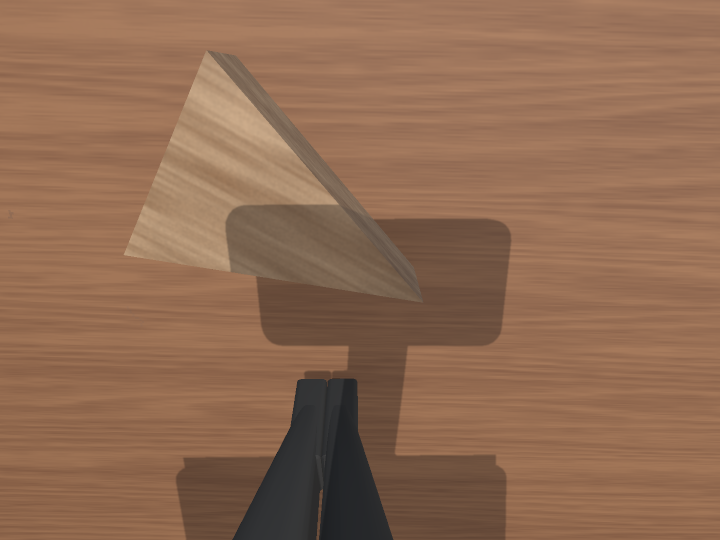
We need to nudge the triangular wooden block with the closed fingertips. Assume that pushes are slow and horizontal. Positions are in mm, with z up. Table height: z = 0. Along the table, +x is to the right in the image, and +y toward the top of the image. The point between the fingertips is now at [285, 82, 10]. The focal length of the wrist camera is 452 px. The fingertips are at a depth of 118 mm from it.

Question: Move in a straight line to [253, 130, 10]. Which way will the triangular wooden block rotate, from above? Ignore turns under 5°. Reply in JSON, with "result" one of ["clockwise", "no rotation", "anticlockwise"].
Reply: {"result": "clockwise"}
